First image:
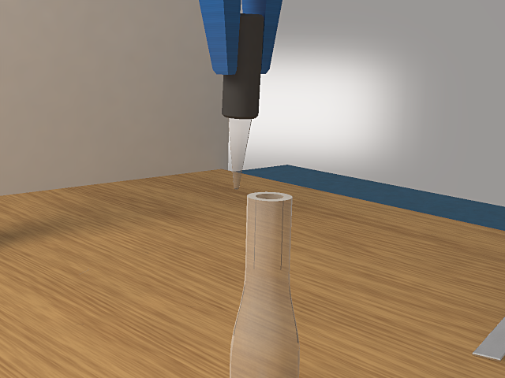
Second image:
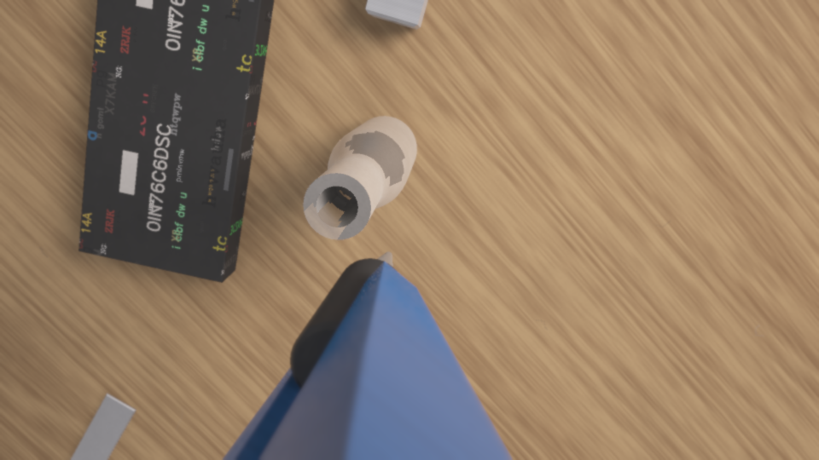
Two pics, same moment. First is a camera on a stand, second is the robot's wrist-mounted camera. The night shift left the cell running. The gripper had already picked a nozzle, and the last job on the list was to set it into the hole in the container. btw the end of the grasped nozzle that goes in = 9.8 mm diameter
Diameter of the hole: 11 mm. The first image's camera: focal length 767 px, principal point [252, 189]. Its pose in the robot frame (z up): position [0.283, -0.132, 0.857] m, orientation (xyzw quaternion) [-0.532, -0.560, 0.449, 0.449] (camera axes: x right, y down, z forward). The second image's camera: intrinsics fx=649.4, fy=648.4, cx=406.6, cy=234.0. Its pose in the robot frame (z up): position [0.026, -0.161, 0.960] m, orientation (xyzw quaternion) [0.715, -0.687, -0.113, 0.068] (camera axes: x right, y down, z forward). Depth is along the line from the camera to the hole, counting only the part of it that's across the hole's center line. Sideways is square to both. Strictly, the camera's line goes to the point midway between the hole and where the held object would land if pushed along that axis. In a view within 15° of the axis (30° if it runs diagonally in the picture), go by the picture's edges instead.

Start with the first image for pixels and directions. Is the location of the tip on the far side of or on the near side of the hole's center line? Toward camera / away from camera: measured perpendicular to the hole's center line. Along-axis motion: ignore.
far side
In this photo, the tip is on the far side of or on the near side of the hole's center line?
far side
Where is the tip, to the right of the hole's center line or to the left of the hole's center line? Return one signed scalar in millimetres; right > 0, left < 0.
-13
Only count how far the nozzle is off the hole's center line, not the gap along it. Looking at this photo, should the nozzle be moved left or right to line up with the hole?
It should be moved right.
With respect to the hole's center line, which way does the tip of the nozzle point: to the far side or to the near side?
far side
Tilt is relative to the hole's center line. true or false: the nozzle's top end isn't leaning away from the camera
true
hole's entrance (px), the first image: [269, 196]
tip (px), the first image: [236, 188]
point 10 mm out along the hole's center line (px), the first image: [270, 171]
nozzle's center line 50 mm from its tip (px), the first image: [242, 65]
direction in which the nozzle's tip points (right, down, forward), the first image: [-0.05, 0.97, 0.22]
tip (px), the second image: [388, 255]
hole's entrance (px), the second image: [337, 206]
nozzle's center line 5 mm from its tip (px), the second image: [386, 260]
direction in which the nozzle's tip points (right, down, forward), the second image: [0.10, -0.22, 0.97]
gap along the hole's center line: 0 mm
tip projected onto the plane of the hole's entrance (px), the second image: [388, 255]
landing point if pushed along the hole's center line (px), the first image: [236, 189]
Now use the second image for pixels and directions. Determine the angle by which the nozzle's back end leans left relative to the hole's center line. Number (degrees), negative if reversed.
2
